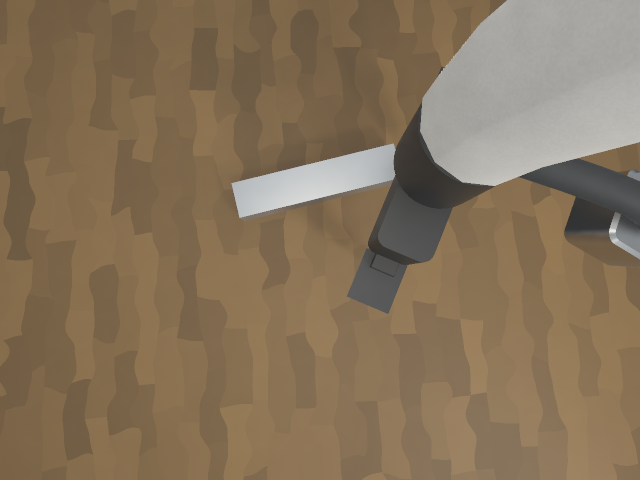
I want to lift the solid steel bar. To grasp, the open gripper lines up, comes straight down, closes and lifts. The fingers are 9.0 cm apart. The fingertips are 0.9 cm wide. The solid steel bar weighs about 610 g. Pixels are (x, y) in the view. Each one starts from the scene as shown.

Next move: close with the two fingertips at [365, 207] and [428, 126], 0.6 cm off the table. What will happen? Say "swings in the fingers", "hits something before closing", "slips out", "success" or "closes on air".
slips out

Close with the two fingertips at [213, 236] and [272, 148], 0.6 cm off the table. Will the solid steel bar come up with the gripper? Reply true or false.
false

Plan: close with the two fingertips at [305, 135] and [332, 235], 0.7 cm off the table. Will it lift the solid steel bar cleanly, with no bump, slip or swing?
Yes

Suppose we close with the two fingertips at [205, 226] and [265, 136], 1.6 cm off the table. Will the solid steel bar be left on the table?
Yes.

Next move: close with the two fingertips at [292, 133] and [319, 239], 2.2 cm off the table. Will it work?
No

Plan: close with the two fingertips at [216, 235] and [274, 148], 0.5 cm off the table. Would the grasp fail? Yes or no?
Yes

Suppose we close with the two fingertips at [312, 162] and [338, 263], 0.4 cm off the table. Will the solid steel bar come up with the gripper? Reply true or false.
true

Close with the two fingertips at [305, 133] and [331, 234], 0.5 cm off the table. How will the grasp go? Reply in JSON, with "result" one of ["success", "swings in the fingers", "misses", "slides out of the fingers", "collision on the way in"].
{"result": "success"}

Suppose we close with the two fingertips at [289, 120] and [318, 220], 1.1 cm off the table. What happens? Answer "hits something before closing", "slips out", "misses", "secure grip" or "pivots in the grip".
secure grip

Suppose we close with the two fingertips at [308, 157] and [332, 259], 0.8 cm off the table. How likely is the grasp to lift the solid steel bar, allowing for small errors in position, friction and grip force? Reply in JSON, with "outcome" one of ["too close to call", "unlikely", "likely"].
{"outcome": "likely"}
